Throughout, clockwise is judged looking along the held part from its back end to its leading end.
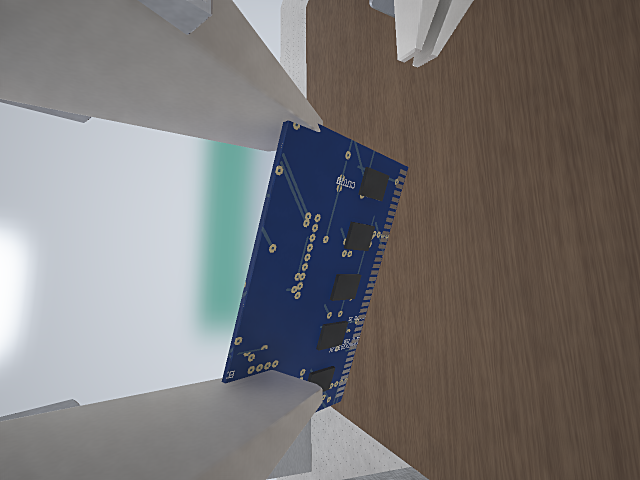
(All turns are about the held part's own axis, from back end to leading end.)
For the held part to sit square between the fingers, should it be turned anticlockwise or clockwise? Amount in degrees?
anticlockwise, 18 degrees
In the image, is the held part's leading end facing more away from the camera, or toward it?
away
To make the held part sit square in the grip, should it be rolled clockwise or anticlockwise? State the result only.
anticlockwise
